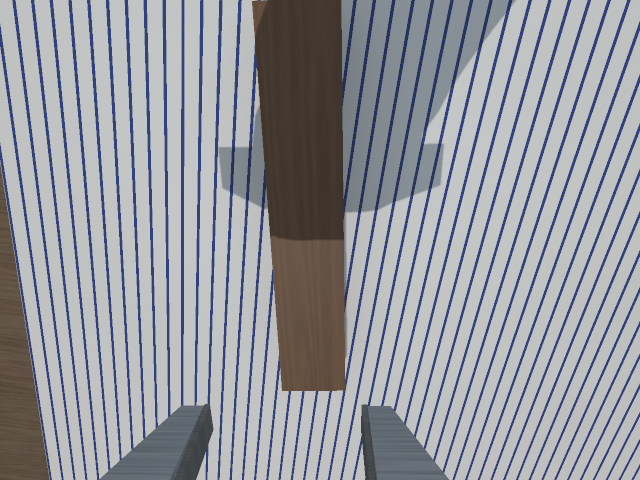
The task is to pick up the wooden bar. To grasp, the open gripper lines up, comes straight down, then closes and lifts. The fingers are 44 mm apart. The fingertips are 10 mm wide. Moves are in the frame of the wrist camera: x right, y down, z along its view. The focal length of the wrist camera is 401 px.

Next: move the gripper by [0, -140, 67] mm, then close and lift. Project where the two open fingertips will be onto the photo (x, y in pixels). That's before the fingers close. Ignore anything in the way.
[251, 51] and [346, 48]

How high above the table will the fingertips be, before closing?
14 mm

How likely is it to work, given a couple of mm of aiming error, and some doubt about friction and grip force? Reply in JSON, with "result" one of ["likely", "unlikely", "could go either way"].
{"result": "likely"}

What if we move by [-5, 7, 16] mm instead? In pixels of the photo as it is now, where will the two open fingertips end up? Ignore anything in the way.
[210, 417] and [341, 417]

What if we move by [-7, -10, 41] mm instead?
[222, 346] and [333, 346]

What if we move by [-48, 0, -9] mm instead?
[30, 430] and [189, 430]

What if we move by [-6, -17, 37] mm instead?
[221, 329] and [334, 329]

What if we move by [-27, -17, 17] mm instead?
[146, 345] and [276, 345]

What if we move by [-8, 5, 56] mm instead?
[228, 370] and [329, 370]

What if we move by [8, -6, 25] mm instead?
[252, 370] and [375, 369]

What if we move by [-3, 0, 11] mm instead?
[211, 401] and [347, 401]
